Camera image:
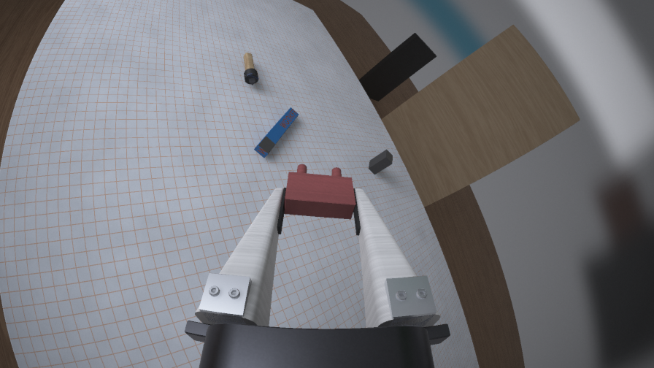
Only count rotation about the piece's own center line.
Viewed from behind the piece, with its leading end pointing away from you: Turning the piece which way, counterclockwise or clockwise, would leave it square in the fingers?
counterclockwise

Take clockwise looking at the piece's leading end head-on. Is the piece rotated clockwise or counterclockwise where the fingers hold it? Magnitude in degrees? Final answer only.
counterclockwise, 6°

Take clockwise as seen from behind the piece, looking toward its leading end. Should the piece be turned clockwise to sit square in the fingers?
no
